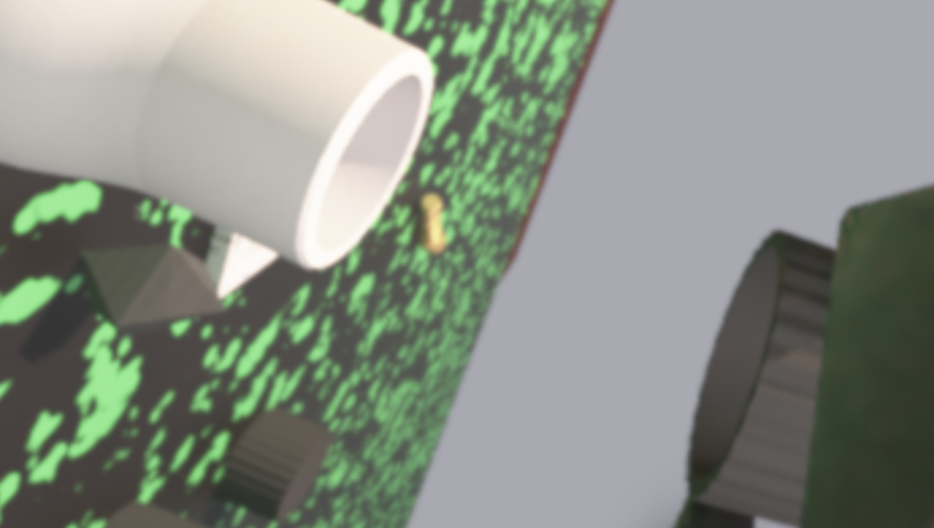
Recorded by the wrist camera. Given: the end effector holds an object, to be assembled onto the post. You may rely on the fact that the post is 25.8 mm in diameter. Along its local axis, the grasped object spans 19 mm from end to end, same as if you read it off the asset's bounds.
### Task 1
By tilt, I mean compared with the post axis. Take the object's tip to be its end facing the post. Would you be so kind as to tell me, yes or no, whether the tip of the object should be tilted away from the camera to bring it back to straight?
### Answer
Yes
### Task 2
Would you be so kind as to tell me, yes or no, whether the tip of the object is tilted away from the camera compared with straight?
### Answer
No
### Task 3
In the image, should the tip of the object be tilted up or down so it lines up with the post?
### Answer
up
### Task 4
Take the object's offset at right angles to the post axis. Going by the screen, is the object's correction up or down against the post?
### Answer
The correction is up on the screen.
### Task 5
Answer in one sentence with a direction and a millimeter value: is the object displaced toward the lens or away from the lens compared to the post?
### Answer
It is displaced 4.2 mm toward the lens.
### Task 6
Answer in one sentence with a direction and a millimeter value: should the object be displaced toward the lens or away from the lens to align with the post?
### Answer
It should be displaced 4.2 mm away from the lens.
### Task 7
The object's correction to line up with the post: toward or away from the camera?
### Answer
Away
